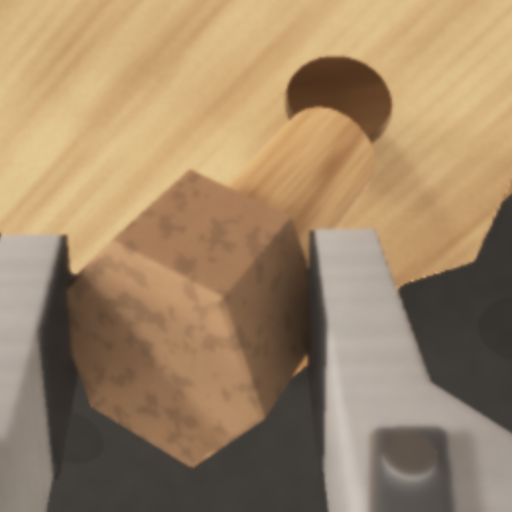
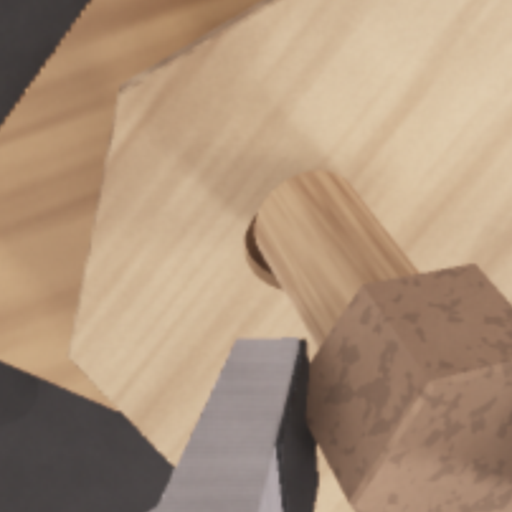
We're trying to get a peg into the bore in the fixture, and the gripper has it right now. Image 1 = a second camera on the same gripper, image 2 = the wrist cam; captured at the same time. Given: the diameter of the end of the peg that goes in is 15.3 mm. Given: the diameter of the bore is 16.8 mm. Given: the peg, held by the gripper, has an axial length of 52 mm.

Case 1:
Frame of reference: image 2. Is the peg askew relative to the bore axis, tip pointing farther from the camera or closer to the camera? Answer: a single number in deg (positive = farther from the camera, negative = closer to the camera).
-2

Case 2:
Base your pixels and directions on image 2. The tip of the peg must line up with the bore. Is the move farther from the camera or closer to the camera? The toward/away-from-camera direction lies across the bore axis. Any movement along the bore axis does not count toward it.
farther

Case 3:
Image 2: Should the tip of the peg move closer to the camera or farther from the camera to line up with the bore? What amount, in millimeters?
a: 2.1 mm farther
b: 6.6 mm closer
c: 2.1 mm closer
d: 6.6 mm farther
d
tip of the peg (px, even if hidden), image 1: [333, 147]
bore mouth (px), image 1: [337, 104]
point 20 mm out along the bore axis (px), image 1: [325, 176]
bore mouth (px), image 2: [302, 243]
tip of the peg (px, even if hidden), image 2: [302, 211]
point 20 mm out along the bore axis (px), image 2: [308, 331]
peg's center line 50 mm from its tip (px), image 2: [468, 453]
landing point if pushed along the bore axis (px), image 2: [301, 204]
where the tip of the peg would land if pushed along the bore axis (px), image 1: [334, 141]
